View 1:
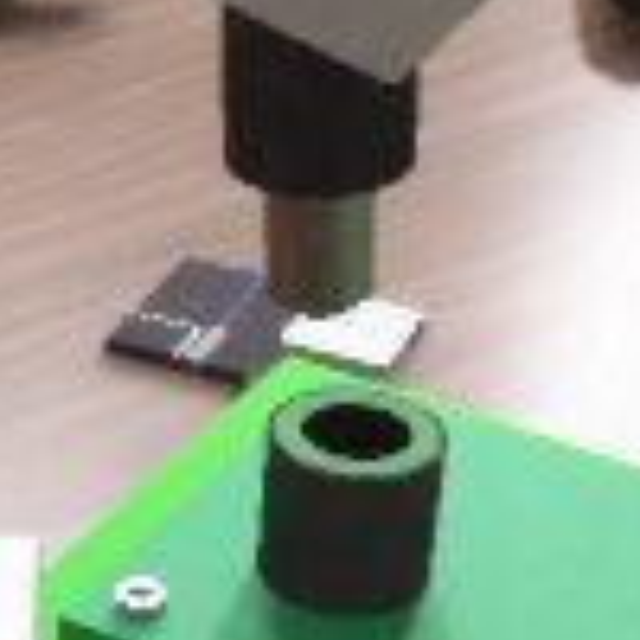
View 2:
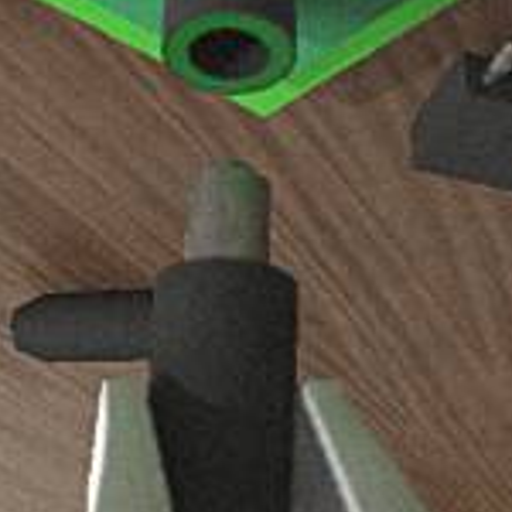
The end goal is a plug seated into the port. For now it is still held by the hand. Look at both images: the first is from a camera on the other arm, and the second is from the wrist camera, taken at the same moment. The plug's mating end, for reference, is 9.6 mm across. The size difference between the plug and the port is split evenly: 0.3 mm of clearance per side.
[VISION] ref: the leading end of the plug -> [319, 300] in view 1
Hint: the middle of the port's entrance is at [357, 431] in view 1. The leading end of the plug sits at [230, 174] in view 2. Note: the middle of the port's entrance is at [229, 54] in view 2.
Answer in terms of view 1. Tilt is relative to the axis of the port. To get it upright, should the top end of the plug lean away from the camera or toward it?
away

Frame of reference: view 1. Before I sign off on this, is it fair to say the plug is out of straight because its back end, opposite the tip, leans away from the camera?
No

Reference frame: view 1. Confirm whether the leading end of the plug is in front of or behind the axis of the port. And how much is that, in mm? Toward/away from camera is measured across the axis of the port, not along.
in front, 1.8 mm

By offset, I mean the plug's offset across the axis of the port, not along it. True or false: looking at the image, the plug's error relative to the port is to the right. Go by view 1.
False
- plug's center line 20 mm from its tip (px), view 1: [320, 89]
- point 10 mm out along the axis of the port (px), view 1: [366, 335]
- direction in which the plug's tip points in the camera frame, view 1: [0.05, 0.83, 0.56]
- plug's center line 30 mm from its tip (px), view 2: [219, 424]
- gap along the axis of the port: 14.0 mm
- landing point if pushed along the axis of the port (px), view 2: [232, 78]
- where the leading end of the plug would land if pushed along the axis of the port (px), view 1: [307, 437]
